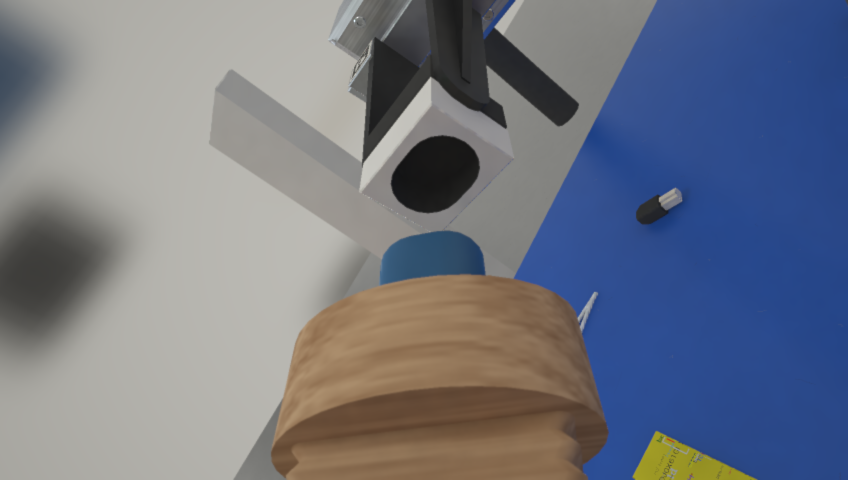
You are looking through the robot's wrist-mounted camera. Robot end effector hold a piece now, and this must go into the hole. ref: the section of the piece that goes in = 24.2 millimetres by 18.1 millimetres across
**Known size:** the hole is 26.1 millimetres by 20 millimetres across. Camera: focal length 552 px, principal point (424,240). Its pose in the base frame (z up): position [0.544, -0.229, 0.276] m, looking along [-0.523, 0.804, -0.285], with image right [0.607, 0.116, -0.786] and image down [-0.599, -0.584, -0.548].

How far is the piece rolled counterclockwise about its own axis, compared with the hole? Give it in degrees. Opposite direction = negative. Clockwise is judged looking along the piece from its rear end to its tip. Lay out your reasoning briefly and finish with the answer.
Across its tip, its midline runs from (385,268) to (479,252)
Matched to the hole, that would run from (404,287) to (462,230)
So it's rolled about 41° clockwise
Final answer: -41
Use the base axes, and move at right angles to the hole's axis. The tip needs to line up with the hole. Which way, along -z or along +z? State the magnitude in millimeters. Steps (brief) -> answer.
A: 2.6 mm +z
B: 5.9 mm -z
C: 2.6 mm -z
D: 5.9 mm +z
Move right ≈ 1.1 mm, along [0.63, 0.11, -0.77]
Move to the far side ≈ -5.5 mm, along [-0.78, 0.09, -0.62]
z: 1.1 × -0.77 + -5.5 × -0.62 = 2.6 mm
Final answer: A
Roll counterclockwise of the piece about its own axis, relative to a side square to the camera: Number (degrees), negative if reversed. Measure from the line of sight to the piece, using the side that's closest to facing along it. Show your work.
Across its tip, its midline runs from (385,268) to (479,252)
Square to the camera, that would run from (384,261) to (480,259)
So it's rolled about 12° counterclockwise
Final answer: 12
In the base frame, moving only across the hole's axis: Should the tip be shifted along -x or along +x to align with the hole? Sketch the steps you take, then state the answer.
Move right ≈ 1.1 mm, along [0.63, 0.11, -0.77]
Move to the far side ≈ -5.5 mm, along [-0.78, 0.09, -0.62]
x: 1.1 × 0.63 + -5.5 × -0.78 = 5.0 mm
Final answer: +x
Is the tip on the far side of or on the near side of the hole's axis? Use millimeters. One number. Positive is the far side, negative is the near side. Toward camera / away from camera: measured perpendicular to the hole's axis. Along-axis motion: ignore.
5.5
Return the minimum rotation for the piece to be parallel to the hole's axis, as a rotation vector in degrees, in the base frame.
[0, 0, 0]
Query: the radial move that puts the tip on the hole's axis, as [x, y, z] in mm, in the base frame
[4.9, -0.4, 2.6]
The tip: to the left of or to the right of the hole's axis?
Left
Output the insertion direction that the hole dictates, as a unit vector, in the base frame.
[0.00, 0.99, 0.14]
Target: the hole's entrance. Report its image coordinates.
(434,176)
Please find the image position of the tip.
(432,260)
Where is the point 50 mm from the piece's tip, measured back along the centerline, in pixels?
(435,464)
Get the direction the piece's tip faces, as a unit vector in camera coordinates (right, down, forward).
[0.00, -0.66, 0.75]
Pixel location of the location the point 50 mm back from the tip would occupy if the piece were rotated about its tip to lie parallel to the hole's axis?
(435,464)
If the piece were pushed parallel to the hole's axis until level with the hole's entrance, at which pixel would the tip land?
(431,193)
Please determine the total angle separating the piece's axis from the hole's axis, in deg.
0 deg
